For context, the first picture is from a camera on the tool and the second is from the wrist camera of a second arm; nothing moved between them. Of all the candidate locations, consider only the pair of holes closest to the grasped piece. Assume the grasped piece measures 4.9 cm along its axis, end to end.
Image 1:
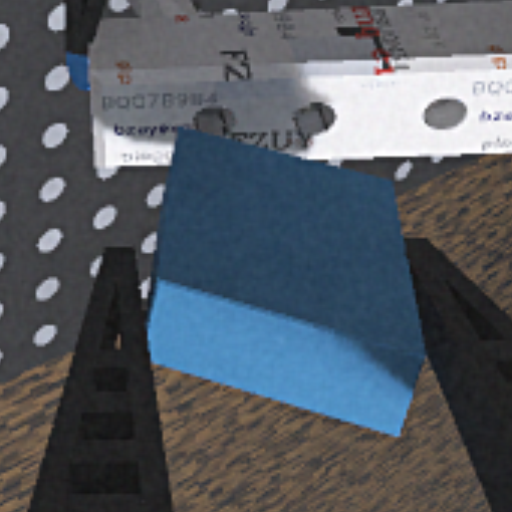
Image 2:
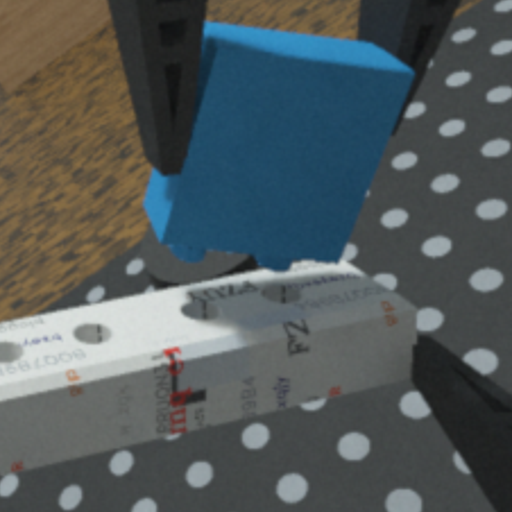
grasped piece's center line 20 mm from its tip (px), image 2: [256, 177]
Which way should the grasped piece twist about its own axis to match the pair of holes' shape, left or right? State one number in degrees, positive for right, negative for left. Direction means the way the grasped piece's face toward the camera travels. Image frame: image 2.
+11
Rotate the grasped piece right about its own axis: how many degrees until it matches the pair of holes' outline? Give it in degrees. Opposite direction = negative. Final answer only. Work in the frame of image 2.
+11
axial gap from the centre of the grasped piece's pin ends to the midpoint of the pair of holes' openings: 8 mm
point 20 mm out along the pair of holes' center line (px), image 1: [286, 202]
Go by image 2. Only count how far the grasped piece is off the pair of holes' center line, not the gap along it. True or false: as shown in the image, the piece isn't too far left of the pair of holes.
False
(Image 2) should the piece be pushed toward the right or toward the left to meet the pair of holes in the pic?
toward the right
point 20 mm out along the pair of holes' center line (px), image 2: [239, 212]
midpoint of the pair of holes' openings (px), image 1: [263, 121]
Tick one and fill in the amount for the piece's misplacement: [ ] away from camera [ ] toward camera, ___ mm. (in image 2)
Away from camera, 3 mm
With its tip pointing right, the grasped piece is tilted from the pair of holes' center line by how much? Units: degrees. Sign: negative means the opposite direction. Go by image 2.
-16
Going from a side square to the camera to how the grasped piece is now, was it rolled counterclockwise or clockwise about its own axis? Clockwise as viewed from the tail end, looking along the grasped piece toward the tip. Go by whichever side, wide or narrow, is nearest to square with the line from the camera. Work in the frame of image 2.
counterclockwise
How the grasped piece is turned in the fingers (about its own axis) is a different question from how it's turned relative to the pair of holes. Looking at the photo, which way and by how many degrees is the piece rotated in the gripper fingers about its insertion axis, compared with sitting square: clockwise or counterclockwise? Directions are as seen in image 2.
clockwise, 13°
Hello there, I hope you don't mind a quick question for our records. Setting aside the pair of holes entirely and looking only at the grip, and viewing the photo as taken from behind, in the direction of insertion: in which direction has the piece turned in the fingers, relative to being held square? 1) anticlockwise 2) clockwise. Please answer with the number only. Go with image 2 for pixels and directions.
2
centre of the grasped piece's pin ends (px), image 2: [229, 259]
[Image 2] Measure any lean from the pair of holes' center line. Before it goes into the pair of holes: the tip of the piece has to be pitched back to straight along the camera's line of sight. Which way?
Toward the lens
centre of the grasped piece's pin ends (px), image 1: [273, 166]
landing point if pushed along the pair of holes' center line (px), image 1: [264, 135]
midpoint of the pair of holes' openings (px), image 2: [241, 301]
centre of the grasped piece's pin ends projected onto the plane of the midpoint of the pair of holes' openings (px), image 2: [229, 293]
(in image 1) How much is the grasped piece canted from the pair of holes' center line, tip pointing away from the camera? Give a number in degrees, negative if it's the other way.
+15
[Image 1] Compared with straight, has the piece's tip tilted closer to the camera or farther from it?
Farther from the camera.
